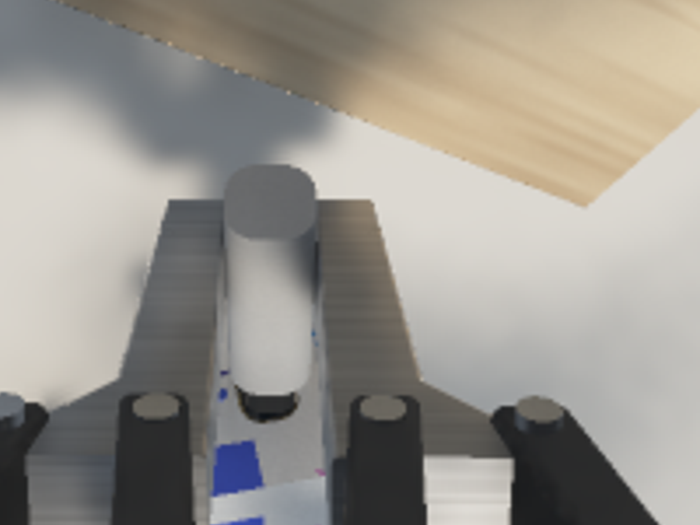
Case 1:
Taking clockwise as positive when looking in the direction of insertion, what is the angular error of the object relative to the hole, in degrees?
12°
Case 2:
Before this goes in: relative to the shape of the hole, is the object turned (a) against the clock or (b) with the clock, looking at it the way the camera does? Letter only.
b
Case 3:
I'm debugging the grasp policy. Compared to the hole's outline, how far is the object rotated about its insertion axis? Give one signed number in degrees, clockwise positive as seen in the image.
12°
